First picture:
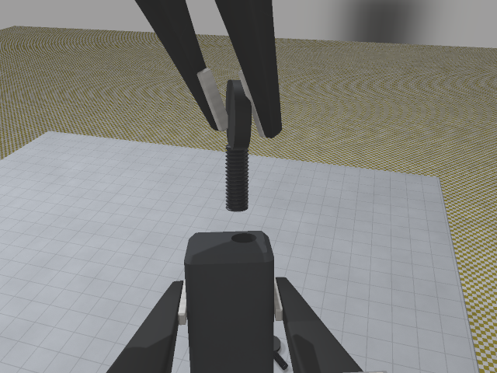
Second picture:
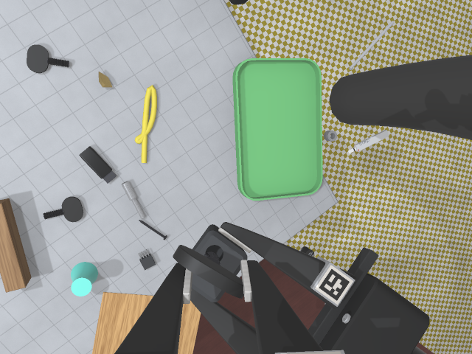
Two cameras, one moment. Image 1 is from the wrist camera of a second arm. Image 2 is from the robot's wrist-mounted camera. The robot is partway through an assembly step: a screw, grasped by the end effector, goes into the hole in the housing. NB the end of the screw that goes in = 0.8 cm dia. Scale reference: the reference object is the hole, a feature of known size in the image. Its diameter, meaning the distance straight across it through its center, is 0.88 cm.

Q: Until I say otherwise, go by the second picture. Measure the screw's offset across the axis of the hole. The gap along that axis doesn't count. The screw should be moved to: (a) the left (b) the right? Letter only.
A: b

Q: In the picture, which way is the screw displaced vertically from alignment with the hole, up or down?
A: Down

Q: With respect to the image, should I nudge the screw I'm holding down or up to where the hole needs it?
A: up
